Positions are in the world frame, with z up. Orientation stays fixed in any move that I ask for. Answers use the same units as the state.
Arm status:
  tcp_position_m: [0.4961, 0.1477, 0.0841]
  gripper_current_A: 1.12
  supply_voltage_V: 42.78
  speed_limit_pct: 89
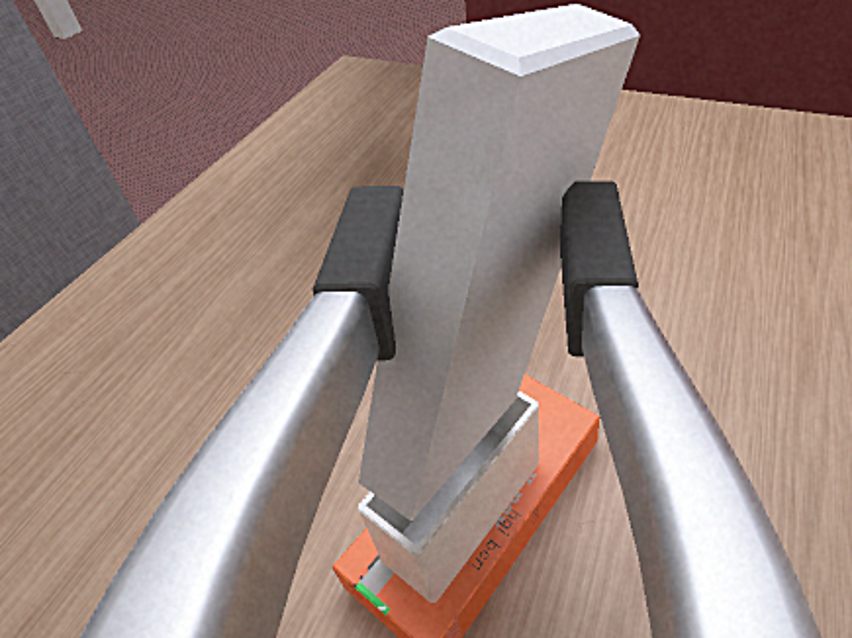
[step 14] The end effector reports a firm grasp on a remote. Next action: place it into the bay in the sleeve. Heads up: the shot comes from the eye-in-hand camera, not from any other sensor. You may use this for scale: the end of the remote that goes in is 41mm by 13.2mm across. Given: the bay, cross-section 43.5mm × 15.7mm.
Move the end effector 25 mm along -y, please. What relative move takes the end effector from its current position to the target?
[0.0000, -0.0250, 0.0000]
